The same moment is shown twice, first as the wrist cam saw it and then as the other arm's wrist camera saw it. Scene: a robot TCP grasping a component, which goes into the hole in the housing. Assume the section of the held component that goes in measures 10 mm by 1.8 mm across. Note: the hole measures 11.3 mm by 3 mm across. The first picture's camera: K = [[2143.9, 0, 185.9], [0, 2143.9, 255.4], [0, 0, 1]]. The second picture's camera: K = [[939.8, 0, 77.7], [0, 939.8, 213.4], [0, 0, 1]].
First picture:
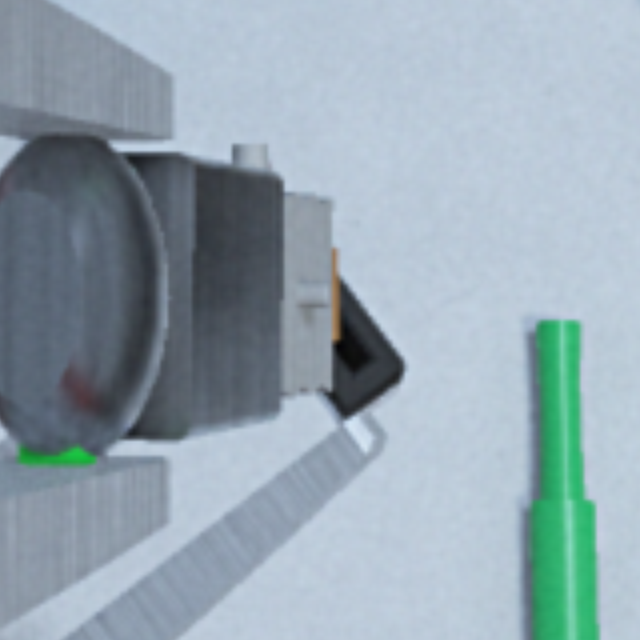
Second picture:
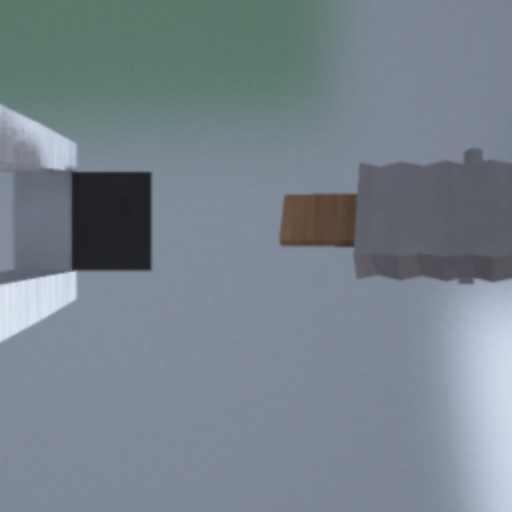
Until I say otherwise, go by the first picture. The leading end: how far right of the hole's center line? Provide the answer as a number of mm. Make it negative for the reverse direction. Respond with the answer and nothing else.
-0.7

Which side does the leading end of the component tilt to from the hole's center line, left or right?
right

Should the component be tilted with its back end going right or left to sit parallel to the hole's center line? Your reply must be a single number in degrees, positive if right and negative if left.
15

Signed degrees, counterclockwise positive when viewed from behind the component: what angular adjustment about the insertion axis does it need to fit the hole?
+38

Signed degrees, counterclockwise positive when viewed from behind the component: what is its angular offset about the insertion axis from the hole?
-38

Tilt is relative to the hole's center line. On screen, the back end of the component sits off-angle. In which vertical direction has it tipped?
Down
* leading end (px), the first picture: [330, 293]
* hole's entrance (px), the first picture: [334, 328]
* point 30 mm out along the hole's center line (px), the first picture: [338, 278]
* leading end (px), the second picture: [282, 220]
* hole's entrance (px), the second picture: [150, 221]
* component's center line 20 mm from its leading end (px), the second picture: [404, 219]
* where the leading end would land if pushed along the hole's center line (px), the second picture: [150, 220]
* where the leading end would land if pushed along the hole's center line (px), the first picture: [328, 330]

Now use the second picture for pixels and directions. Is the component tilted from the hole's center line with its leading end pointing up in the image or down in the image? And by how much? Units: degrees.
0 degrees
